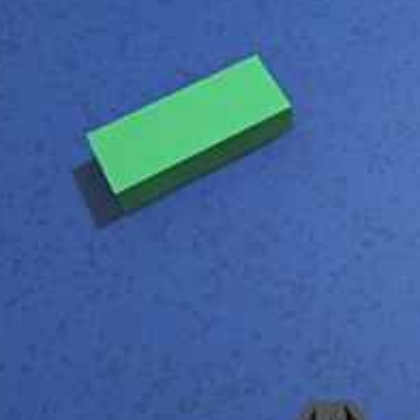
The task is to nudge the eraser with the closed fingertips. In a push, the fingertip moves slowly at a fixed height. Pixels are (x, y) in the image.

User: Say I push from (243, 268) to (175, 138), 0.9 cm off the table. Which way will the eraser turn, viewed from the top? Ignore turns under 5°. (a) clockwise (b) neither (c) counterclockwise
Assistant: a
